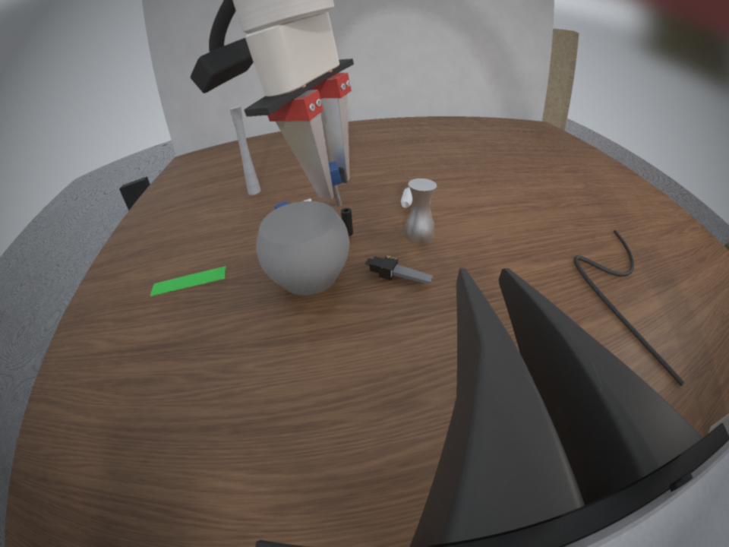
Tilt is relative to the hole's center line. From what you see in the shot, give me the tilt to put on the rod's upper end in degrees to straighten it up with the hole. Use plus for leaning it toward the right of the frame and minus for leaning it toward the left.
7°
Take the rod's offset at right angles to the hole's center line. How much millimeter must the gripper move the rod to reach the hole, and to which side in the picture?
6.0 mm to the right
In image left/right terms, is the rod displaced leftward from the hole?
Yes
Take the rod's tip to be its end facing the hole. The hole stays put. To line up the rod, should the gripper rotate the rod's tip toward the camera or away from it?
Rotate the tip 9° toward the camera.
